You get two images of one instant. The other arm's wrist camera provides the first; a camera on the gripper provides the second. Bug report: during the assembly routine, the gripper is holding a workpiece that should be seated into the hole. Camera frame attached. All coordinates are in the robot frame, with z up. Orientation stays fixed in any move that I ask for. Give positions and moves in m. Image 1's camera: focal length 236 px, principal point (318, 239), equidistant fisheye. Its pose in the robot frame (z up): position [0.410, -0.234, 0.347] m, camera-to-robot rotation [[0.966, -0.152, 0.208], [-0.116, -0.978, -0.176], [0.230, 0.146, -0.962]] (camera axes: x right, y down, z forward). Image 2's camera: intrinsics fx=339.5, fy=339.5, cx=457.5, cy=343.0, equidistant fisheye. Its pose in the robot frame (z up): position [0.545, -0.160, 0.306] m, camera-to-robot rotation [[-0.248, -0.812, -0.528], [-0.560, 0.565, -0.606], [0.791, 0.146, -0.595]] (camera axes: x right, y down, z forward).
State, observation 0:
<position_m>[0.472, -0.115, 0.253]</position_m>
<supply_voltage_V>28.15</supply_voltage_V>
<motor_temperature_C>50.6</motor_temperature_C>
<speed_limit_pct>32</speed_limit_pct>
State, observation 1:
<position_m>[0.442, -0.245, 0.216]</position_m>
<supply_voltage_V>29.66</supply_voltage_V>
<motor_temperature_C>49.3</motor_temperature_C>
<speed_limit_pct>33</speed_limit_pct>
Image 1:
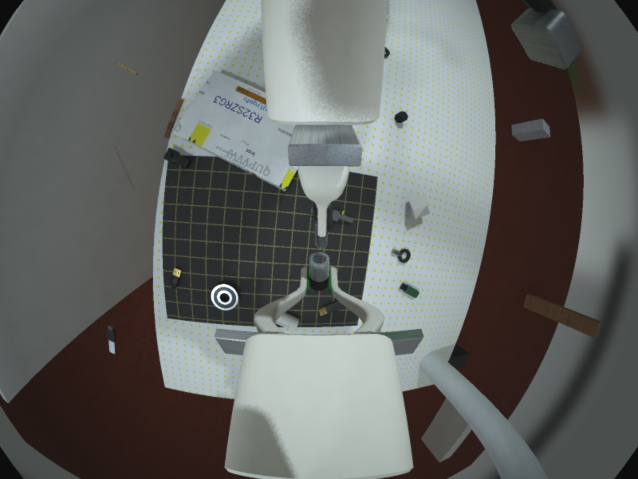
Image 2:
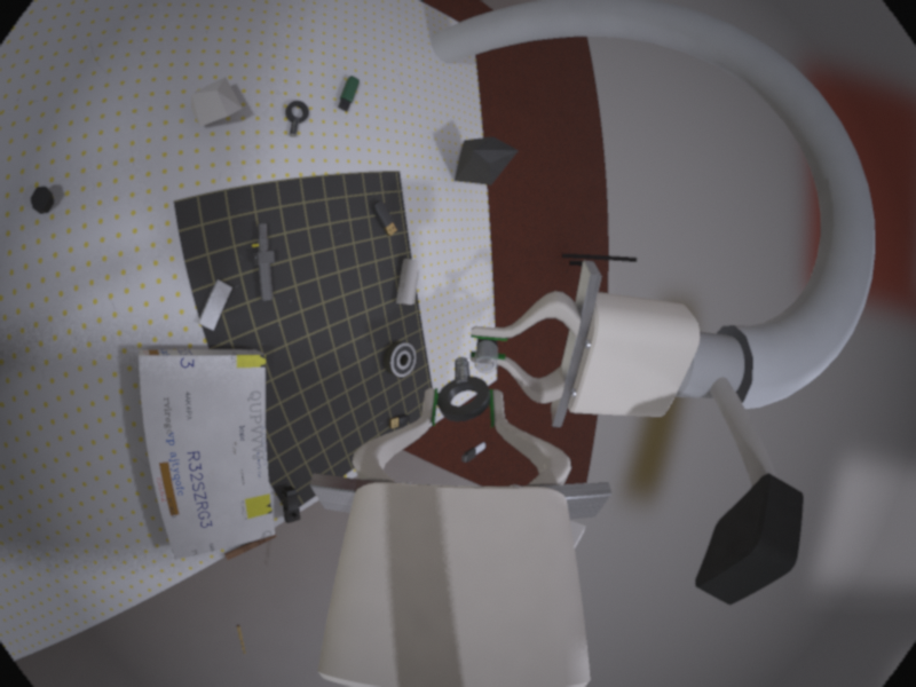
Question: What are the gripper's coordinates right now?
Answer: [0.442, -0.245, 0.216]
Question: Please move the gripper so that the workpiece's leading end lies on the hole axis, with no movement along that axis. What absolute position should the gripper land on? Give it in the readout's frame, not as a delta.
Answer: [0.437, -0.251, 0.226]
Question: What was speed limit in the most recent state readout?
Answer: 33%
